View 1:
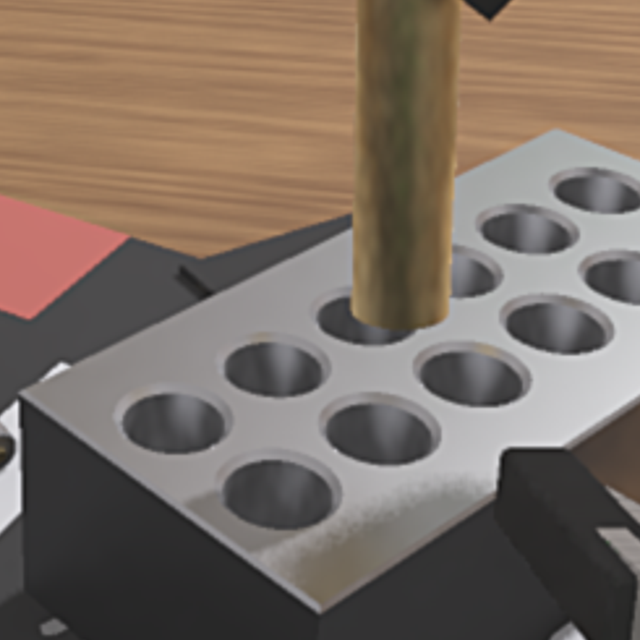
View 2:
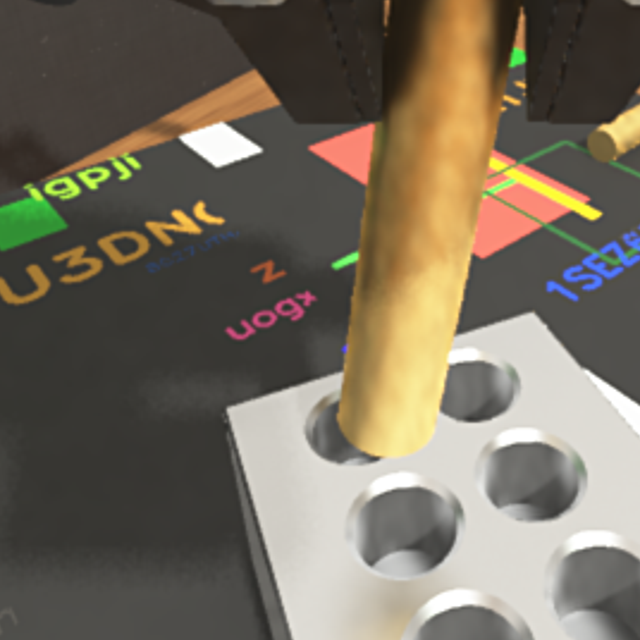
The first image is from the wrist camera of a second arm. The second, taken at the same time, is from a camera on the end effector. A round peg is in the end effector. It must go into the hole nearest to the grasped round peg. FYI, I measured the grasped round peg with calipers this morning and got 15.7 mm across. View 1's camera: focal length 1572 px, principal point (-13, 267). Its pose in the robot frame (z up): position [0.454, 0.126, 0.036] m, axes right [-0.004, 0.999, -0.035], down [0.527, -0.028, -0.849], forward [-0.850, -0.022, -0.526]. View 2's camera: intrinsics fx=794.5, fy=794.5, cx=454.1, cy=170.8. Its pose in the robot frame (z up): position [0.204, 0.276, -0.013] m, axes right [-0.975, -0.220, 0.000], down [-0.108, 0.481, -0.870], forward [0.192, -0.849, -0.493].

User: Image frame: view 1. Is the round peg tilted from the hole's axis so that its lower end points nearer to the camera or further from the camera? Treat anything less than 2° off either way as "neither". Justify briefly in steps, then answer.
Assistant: If it were straight, the round peg would be seen about 57° from end-on
It's seen about 65° from end-on
Its back end leans 65 - 57 = 8° further from the camera, so its lower end points nearer to the camera
Answer: Nearer
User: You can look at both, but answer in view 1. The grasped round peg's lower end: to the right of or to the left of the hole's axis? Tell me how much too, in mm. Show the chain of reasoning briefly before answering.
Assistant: Lower end at (400, 310), hole at (379, 427)
Gap along the axis ≈ 26.1 mm
Pushed straight in, it lands at (384, 434)
Its miss has a component of 6.2 px to the right
Scale that way ≈ 5.88 px/mm
Offset = 6.2 / 5.88 = 1.1 mm
Answer: Right, 1.1 mm
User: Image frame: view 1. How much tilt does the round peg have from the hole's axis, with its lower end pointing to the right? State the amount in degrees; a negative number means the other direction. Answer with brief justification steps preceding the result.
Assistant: Lower end at (400, 310)
50 mm back along its center line: (408, 16)
If it were straight, that would be at (434, 31)
The difference has a component of 28.2 px to the left
At about 6.79 px/mm, that's 28.2 / 6.79 = 4.2 mm
Its back end leans asin(4.2 / 50) = 5° that way, so its lower end points to the right
Answer: 5
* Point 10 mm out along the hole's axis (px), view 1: (384, 381)
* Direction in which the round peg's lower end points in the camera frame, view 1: [0.08, 0.92, 0.39]
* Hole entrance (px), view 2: (405, 523)
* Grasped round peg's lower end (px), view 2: (387, 417)
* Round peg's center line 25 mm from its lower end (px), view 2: (407, 295)
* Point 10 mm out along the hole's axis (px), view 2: (403, 485)
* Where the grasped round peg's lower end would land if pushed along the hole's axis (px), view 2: (393, 523)
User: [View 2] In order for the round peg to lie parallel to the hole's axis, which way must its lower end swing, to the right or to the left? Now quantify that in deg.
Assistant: Right, 9°
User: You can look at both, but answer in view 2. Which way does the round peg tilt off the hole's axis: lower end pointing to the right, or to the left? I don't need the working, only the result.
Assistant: Left
